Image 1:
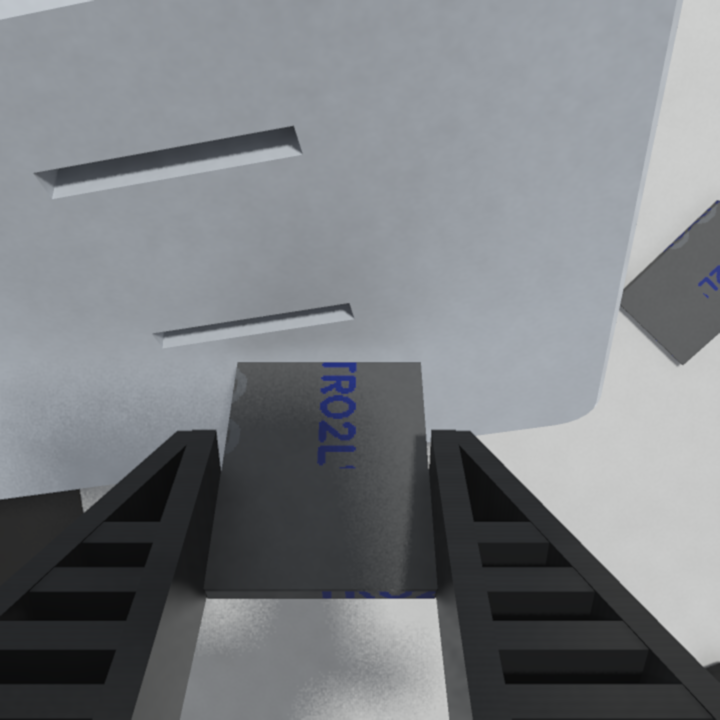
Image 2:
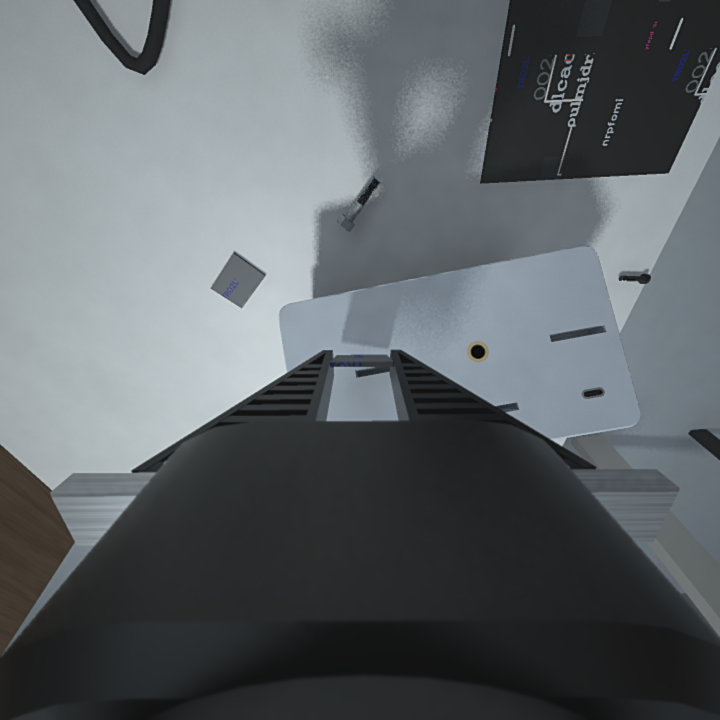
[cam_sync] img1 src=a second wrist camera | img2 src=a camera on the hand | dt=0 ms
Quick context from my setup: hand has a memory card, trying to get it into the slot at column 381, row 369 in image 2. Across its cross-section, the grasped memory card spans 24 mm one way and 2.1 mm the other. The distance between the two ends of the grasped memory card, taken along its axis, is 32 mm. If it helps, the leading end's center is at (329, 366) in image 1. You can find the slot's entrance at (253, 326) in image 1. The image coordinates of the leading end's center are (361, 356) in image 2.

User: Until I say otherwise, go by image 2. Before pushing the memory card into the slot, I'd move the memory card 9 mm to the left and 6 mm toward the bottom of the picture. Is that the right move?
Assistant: No. That move goes the wrong way. Swing the memory card's back end 4 degrees to the left and 11 degrees toward the top of the picture, pivoting on its leading end. Twist it 10 degrees anticlockwise, as seen from its back end. Move the memory card 9 mm to the right and 6 mm toward the bottom of the picture. Then push it straight in.
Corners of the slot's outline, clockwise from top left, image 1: (151, 333), (349, 302), (354, 319), (162, 348)
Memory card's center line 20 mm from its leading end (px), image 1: (324, 496)
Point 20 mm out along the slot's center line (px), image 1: (251, 472)
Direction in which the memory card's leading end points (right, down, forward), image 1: [0.00, -0.73, 0.68]
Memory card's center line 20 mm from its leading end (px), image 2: (361, 361)
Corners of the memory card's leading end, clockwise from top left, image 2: (336, 354), (386, 354), (386, 358), (336, 359)
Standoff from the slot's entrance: 3 mm
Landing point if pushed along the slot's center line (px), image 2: (362, 357)
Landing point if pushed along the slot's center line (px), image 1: (328, 348)

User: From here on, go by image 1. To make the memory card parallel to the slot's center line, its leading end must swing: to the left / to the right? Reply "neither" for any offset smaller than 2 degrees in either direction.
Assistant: Left

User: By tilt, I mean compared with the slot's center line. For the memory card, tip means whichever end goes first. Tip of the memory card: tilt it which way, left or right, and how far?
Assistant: 4° to the left

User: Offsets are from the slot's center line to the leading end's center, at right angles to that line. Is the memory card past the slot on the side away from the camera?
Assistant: Yes
